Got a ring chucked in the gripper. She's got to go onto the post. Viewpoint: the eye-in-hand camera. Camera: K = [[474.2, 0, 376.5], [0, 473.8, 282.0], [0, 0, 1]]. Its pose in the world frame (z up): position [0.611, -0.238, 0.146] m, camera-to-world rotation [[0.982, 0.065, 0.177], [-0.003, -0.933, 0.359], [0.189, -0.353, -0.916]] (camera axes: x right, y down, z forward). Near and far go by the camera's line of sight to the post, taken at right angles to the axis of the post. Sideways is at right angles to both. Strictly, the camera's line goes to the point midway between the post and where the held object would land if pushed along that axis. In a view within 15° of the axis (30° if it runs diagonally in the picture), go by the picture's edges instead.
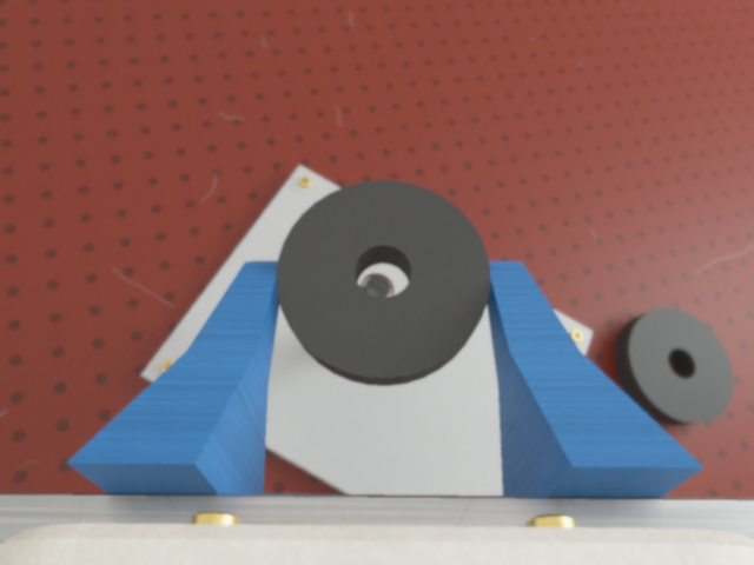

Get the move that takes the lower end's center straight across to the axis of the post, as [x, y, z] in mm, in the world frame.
[-0.2, 1.5, 0.0]

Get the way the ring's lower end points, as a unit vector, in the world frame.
[0.20, -0.01, -0.98]

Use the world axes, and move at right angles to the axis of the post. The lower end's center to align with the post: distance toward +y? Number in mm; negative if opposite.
+1.5

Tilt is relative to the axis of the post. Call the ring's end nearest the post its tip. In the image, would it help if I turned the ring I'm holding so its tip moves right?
No

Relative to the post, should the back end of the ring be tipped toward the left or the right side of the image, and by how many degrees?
Toward the right side, 11 degrees

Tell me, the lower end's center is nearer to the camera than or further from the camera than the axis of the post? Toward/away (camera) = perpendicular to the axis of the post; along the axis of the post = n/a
nearer

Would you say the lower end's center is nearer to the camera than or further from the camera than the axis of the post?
nearer
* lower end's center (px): (383, 287)
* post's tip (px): (378, 287)
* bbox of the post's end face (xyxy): [366, 276, 390, 299]
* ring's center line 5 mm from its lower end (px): (383, 278)
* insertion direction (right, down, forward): [-0.19, 0.35, 0.92]
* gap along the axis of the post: 4.0 mm
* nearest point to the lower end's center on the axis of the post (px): (381, 280)
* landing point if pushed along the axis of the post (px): (379, 294)
